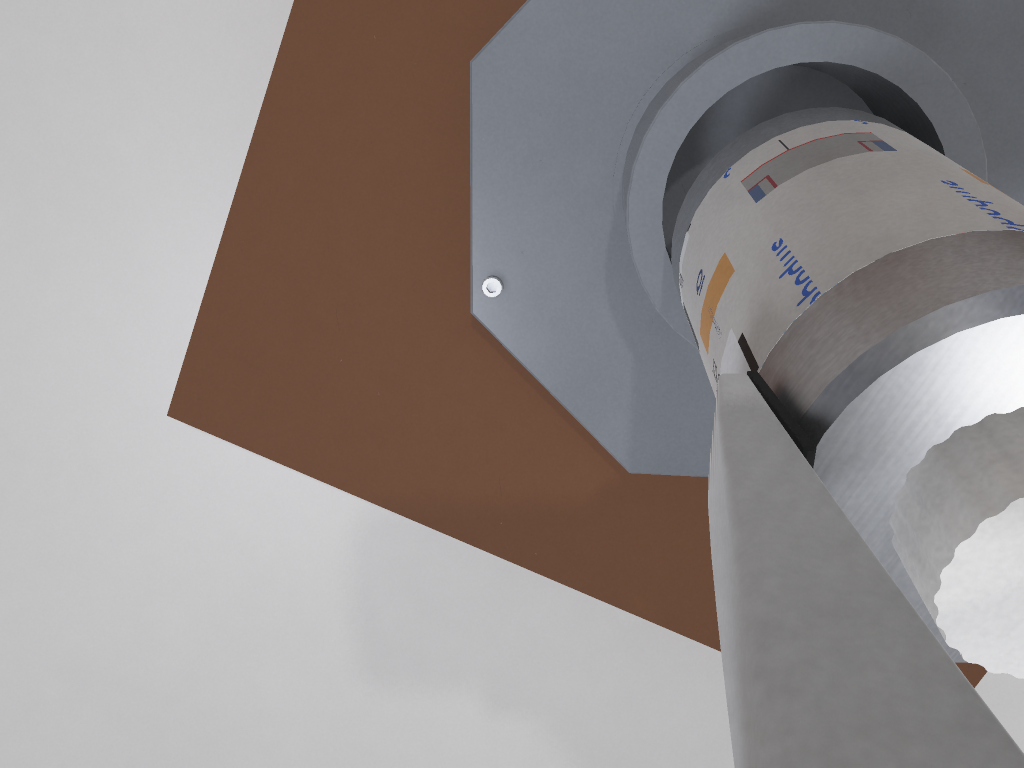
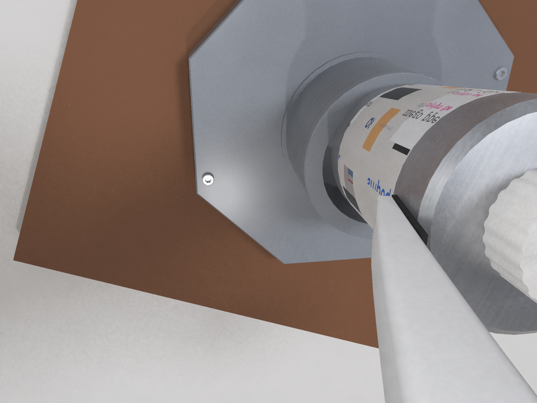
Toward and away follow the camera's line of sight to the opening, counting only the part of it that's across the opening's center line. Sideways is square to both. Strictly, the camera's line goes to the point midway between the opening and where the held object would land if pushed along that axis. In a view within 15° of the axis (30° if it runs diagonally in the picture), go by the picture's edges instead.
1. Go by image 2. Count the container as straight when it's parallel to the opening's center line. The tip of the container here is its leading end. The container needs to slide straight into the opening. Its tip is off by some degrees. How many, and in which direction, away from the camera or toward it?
9 degrees, away from the camera.
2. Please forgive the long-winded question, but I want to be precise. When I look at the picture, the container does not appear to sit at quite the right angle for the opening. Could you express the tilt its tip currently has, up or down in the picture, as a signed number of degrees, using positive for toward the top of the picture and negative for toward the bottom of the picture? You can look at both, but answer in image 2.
-5°
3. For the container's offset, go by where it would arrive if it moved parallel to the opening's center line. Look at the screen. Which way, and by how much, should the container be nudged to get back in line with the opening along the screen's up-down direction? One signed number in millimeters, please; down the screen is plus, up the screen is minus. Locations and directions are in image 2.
+4.2 mm
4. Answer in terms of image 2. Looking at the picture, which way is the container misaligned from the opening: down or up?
Up
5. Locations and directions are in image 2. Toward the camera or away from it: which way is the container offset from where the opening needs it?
Toward
